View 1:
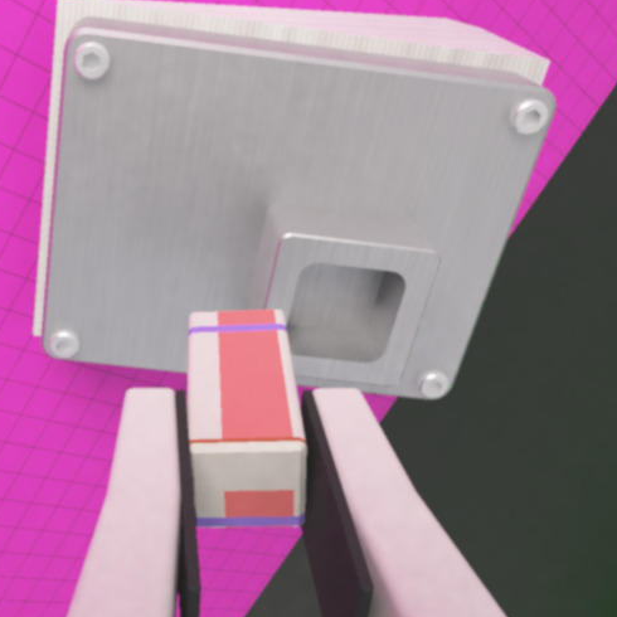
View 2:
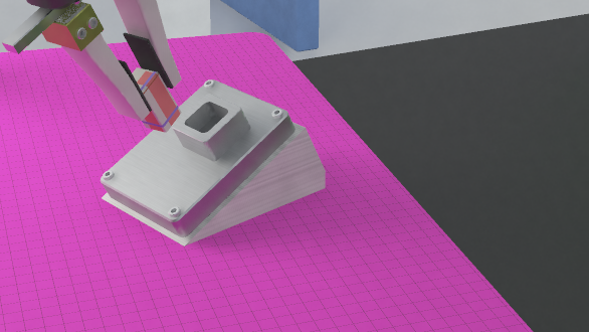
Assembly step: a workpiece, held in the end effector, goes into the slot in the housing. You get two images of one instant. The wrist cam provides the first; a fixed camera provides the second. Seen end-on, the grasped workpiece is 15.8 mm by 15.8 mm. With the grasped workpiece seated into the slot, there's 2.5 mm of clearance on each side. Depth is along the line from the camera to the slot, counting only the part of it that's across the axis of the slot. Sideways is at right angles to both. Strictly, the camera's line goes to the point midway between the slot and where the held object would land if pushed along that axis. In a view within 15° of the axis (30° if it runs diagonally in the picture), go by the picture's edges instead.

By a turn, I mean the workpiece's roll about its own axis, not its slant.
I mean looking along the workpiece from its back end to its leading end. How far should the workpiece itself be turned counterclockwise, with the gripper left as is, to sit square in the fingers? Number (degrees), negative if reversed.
-4.9
